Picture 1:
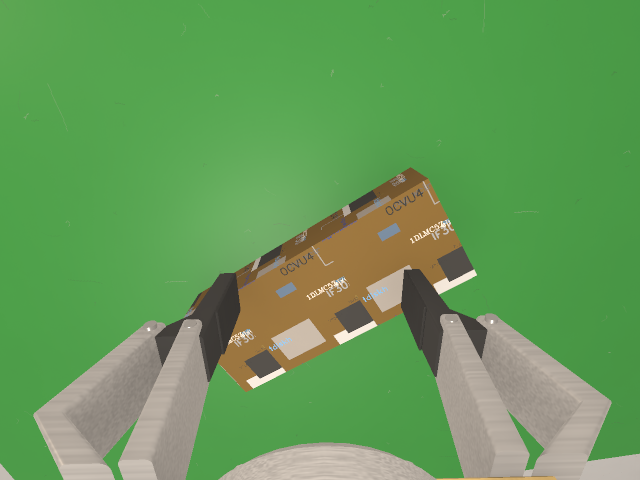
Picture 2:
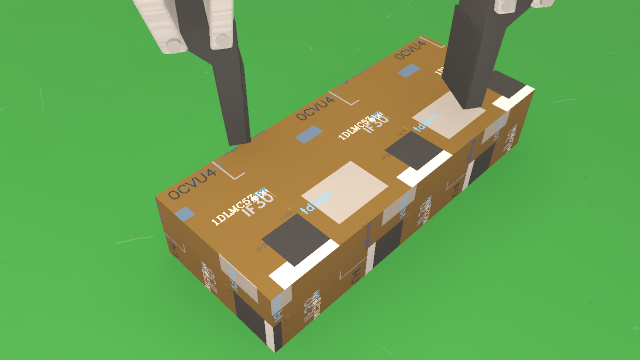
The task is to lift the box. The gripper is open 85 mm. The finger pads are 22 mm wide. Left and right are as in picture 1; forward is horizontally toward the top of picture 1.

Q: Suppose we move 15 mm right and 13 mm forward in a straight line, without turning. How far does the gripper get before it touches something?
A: All the way
